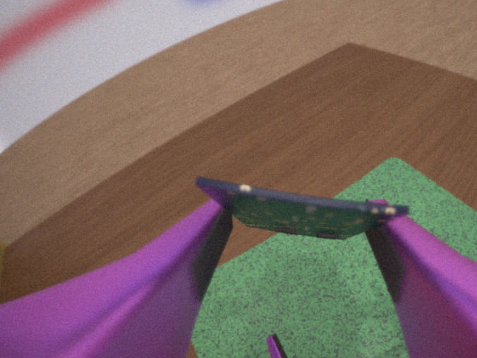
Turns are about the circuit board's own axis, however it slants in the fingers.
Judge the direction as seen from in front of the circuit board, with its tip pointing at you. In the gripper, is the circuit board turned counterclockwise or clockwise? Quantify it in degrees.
counterclockwise, 8°
